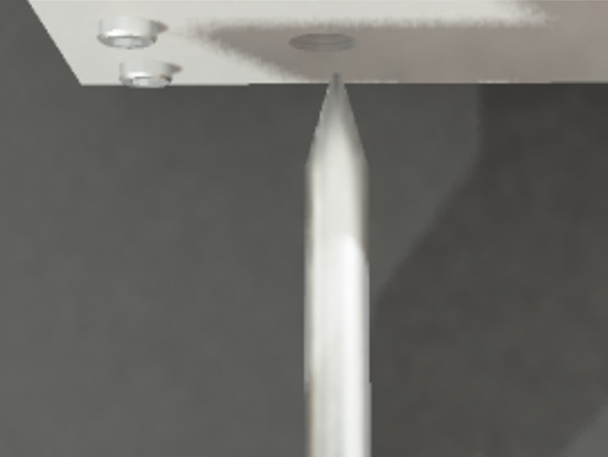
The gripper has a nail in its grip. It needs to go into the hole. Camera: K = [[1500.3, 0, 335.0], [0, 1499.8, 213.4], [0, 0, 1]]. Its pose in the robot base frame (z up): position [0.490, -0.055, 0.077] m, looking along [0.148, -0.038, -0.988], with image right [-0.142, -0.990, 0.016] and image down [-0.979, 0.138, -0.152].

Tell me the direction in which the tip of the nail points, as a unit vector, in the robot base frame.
[0.99, -0.14, 0.01]
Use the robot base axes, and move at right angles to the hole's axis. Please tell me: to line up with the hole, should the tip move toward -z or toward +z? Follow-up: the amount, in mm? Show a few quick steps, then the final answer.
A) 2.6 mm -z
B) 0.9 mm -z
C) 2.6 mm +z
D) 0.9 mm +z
Move to the right ≈ -0.9 mm, along [-0.13, -0.99, 0.01]
Move away from the viewer ≈ -2.6 mm, along [0.00, -0.01, -1.00]
z: -0.9 × 0.01 + -2.6 × -1.0 = 2.6 mm
Final answer: C
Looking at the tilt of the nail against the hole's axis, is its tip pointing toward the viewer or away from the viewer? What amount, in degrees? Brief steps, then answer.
If it were straight, the nail would be seen about 76° from end-on
It's seen about 77° from end-on
Its rear end leans 77 - 76 = 1° away from the viewer, so its tip points toward the viewer
Final answer: 1° toward
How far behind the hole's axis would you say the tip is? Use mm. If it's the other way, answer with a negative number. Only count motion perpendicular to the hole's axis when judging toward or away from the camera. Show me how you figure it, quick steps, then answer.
Tip at (336, 73), hole at (323, 42)
Gap along the axis ≈ 1.6 mm
Pushed straight in, it lands at (336, 52)
Its miss has a component of 9.8 px away from the viewer
Scale that way ≈ 3.74 px/mm
Offset = 9.8 / 3.74 = 2.6 mm
Final answer: 2.6
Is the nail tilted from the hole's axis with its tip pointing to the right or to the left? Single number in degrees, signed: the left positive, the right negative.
0
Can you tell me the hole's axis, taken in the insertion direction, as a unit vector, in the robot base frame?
[0.99, -0.13, 0.00]
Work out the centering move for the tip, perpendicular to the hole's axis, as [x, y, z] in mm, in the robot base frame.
[0.1, 0.9, 2.6]
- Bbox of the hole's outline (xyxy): [288, 33, 358, 51]
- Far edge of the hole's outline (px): (323, 51)
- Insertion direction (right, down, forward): [-0.01, -0.99, 0.15]
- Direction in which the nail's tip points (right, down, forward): [0.00, -0.99, 0.14]
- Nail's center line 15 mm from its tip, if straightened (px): (338, 284)
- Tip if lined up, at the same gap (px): (323, 64)
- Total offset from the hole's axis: 2.8 mm
